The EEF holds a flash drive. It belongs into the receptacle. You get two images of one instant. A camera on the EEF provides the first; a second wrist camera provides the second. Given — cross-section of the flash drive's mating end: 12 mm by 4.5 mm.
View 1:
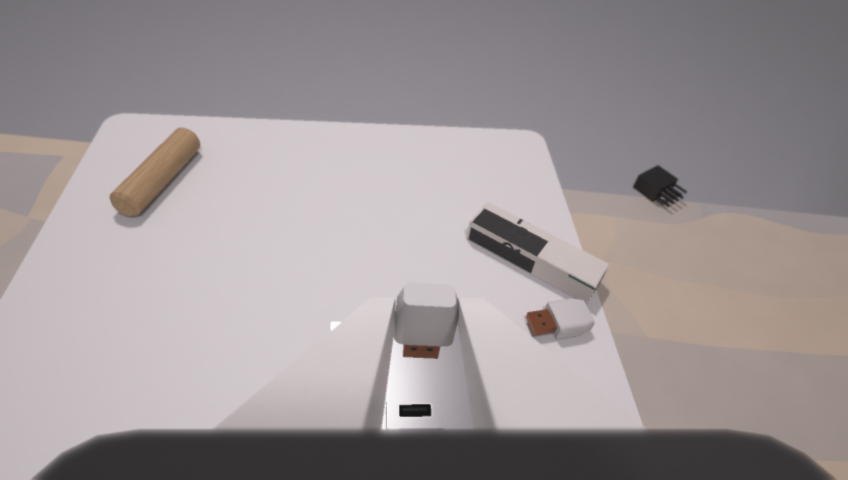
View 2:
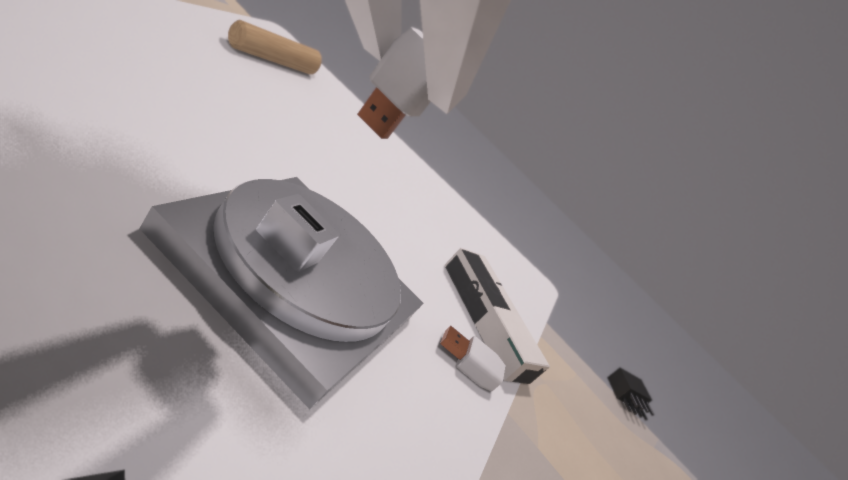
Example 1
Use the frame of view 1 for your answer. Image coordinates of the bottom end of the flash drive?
(420, 352)

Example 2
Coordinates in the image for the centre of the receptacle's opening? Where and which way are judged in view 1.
(415, 410)

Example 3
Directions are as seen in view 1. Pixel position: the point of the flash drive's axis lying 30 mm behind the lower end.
(429, 298)

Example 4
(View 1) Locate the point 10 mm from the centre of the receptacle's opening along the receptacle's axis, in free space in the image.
(417, 398)

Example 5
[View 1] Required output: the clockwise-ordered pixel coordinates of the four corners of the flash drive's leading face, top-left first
(402, 346), (437, 347), (438, 359), (402, 357)

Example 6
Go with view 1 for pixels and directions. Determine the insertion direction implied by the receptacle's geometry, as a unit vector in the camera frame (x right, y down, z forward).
[-0.09, 0.68, 0.72]

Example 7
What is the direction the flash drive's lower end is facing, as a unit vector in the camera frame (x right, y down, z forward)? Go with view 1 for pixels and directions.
[-0.09, 0.68, 0.72]

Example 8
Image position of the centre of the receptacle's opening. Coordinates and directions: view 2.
(308, 218)

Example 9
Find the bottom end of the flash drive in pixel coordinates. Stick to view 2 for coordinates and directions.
(372, 127)

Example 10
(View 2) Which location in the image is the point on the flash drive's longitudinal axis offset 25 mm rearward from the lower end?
(418, 64)

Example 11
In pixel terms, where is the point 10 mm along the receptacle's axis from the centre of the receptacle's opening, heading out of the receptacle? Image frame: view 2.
(323, 197)

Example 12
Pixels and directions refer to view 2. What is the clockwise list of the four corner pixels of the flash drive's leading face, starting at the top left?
(356, 114), (363, 114), (387, 139), (381, 139)

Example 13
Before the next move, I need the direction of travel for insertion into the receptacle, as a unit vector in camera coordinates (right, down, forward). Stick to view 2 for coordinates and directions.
[-0.60, 0.69, 0.41]

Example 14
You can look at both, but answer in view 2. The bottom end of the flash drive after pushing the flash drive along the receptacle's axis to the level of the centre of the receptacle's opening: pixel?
(307, 214)

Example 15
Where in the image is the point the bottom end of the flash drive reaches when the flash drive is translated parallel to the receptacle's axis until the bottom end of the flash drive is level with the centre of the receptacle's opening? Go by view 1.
(411, 407)

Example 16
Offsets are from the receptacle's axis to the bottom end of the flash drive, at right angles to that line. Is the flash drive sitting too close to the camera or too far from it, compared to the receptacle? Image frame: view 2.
Too far

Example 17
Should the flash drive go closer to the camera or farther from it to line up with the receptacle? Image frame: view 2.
Closer

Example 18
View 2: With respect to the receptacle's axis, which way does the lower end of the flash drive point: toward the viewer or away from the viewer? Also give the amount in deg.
0.0 degrees

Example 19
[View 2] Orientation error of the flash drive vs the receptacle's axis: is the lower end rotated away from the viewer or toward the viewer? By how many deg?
0.0 degrees

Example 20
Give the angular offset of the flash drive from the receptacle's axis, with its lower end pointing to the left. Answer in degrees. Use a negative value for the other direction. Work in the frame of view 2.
0.0

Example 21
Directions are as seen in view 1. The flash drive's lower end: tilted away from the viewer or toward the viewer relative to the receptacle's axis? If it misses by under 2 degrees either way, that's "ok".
ok
